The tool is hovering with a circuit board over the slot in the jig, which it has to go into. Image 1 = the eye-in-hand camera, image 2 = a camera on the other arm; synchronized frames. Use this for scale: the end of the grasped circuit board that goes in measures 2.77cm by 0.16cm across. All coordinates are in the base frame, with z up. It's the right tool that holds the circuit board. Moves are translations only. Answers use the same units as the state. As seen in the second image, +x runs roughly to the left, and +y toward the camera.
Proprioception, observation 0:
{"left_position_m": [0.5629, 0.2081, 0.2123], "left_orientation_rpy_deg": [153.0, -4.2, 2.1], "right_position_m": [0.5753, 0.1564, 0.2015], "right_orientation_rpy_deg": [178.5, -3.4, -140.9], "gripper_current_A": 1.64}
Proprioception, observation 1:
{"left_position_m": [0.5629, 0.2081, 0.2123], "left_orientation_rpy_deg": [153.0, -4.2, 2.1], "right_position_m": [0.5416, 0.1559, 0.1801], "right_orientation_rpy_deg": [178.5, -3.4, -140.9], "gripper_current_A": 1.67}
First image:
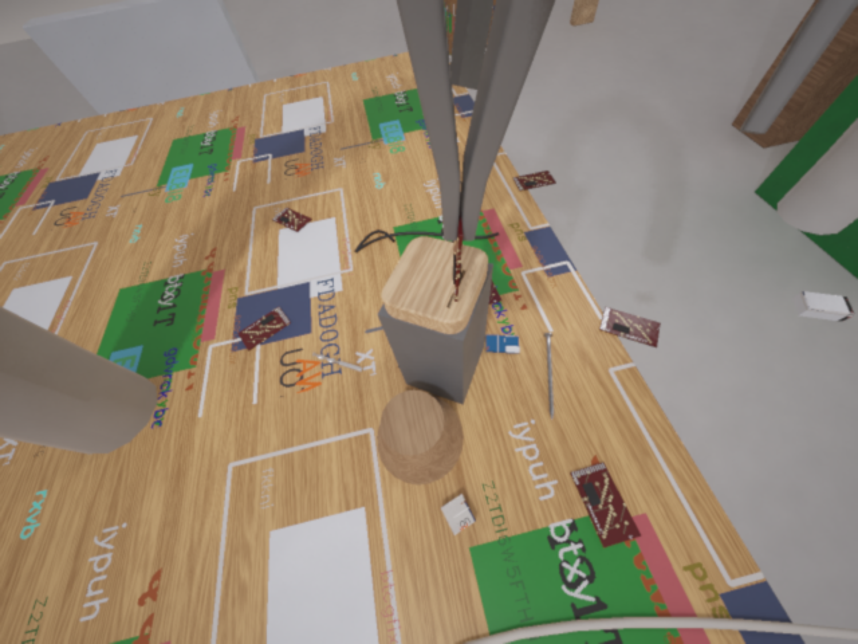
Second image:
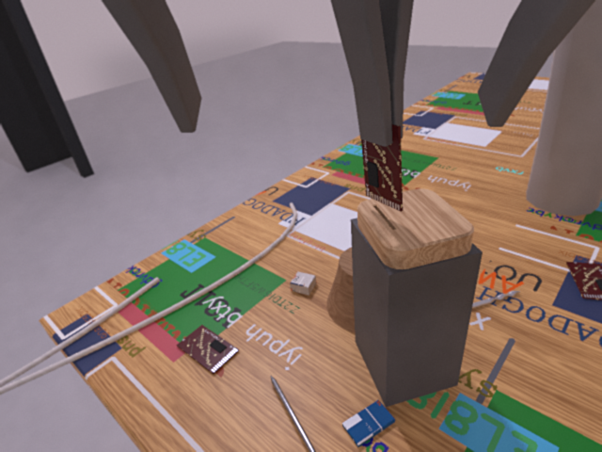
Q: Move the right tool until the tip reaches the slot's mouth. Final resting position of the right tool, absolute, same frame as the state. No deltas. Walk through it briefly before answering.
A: Now at [0.5416, 0.1559, 0.1801]
Move by [-0.0004, 0.0016, -0.0080]
x: 0.5416 - 0.0004 = 0.5412
y: 0.1559 + 0.0016 = 0.1575
z: 0.1801 - 0.0080 = 0.1721
Answer: [0.5412, 0.1575, 0.1721]
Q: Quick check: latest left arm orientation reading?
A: [153.0, -4.2, 2.1]
